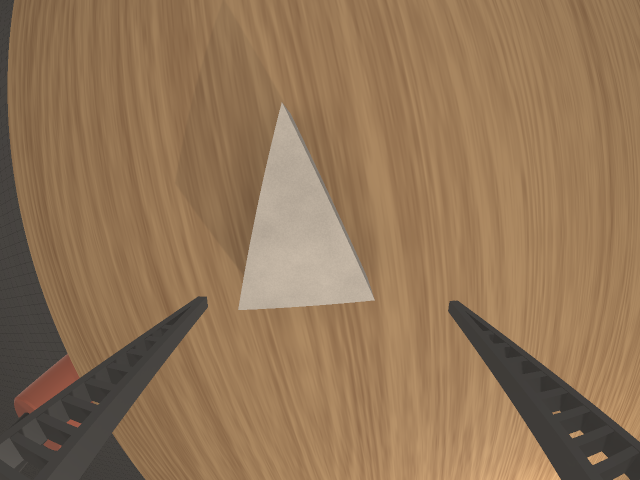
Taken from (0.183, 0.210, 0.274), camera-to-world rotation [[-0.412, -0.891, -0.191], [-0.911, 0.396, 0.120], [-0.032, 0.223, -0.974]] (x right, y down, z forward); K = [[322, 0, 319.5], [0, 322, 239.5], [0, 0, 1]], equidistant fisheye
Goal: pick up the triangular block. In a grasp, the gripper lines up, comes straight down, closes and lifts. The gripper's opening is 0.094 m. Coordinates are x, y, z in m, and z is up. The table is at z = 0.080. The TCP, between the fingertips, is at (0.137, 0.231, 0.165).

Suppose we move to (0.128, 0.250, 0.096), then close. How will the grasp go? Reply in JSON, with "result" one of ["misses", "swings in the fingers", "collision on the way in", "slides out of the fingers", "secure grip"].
{"result": "secure grip"}

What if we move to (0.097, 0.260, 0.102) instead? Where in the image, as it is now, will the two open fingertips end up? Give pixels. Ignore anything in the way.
(236, 331) and (387, 335)

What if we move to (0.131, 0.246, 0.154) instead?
(196, 315) and (412, 321)

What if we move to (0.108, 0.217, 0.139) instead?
(279, 321) and (469, 320)

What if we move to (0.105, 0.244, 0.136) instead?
(237, 340) and (422, 343)
